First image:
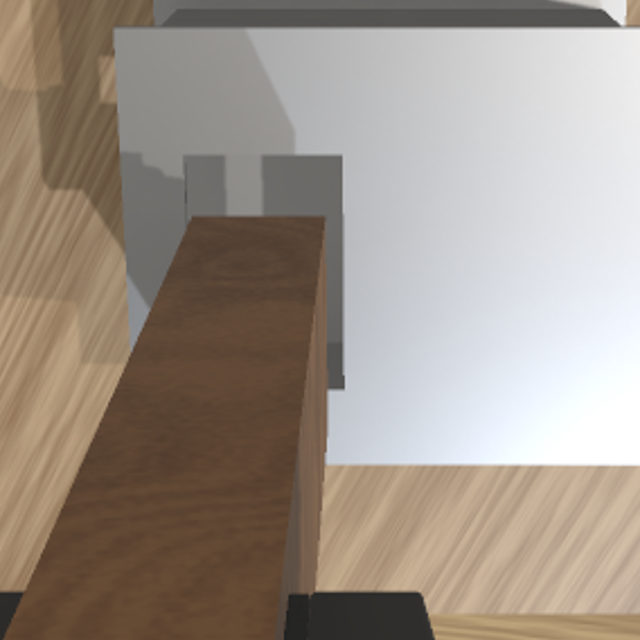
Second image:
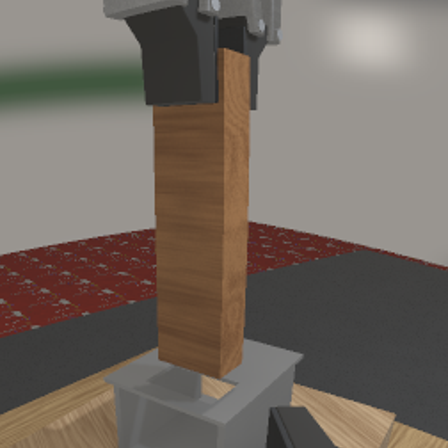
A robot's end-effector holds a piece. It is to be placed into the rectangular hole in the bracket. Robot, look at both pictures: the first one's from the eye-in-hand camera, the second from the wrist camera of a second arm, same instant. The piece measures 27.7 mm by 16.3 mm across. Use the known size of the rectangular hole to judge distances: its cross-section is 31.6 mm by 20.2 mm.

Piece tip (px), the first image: (261,325)
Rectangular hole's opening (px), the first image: (265,275)
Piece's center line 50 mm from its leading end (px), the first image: (227,478)
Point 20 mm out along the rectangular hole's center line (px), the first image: (255,320)
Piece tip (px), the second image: (200,361)
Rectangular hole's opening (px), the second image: (192,382)
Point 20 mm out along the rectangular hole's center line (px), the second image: (192,335)
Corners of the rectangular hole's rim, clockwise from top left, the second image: (145,380), (175,362), (239,383), (211,404)
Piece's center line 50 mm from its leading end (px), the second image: (201,231)
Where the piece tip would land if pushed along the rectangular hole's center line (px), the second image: (199,384)
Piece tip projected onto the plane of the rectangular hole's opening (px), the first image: (266,302)
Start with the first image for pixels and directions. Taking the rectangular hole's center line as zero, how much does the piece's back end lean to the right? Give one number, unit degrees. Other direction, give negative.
0
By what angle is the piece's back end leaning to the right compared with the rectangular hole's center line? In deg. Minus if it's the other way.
0
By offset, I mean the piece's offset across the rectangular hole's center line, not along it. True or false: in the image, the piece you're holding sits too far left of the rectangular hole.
False
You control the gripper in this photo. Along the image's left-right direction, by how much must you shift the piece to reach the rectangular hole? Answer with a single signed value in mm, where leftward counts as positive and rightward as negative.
+1 mm
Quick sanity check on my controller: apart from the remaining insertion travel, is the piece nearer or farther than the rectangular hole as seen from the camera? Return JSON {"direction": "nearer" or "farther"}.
{"direction": "farther"}
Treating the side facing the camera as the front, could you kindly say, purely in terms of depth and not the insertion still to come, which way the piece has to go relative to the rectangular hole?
Toward the front
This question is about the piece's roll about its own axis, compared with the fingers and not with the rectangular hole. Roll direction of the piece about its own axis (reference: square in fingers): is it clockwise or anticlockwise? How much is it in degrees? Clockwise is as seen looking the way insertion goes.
0 degrees
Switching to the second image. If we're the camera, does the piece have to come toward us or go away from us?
away from us
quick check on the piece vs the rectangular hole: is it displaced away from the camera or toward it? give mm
toward the camera, 2 mm
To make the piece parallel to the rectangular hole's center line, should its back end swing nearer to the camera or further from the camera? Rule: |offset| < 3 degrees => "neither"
neither
